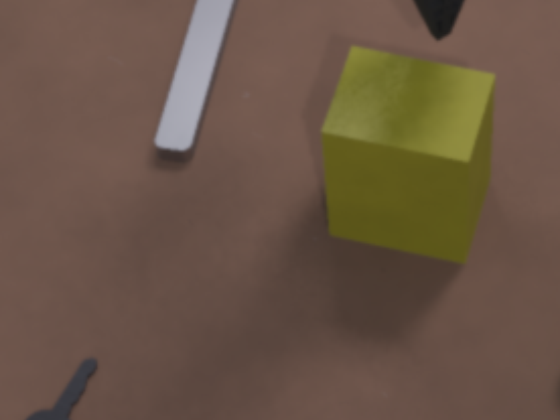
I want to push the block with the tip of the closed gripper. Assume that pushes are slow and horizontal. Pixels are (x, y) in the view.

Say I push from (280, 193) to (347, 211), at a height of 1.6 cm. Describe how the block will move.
It slides, and turns counterclockwise by about 10° (seen from above).
